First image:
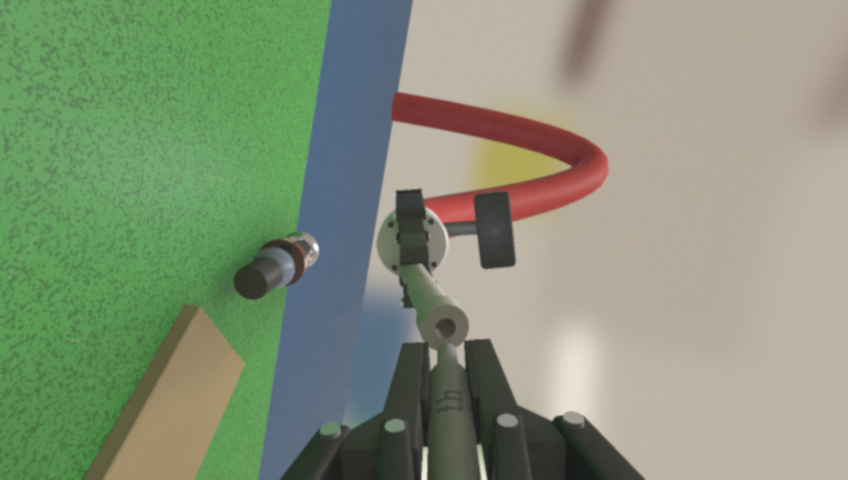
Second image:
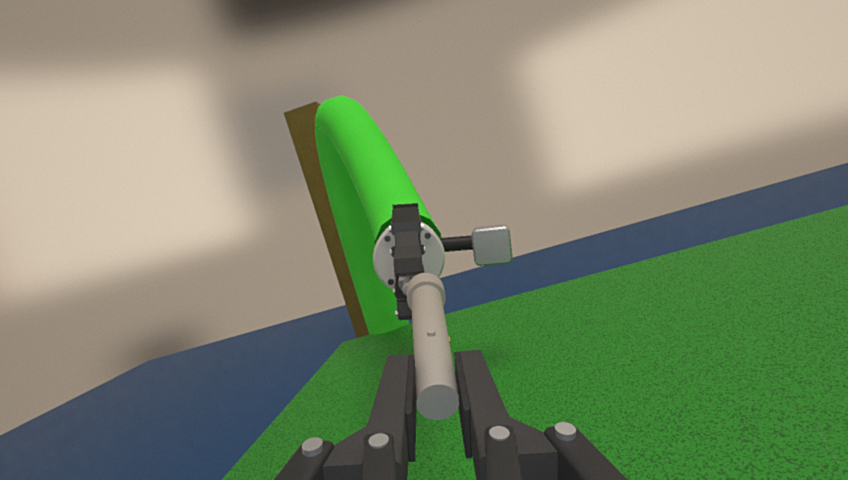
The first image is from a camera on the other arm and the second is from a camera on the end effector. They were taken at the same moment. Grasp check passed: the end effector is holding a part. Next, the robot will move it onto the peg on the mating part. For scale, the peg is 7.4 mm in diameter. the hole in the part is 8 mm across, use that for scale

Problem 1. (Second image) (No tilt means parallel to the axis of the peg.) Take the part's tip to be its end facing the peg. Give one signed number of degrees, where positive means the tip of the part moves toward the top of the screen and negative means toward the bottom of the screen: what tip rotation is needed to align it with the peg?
-12

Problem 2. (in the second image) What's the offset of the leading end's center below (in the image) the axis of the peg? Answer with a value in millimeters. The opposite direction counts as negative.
-1
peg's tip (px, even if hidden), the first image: (446, 351)
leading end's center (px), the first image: (445, 328)
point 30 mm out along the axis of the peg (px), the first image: (444, 318)
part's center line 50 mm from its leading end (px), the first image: (421, 288)
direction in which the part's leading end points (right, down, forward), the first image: [0.20, 0.19, -0.96]
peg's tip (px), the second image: (409, 289)
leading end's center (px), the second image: (425, 289)
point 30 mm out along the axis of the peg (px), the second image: (409, 305)
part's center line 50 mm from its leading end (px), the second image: (431, 343)
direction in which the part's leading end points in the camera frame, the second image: [-0.06, -0.31, 0.95]
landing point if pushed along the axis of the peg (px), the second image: (425, 288)
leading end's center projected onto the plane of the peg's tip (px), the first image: (445, 330)
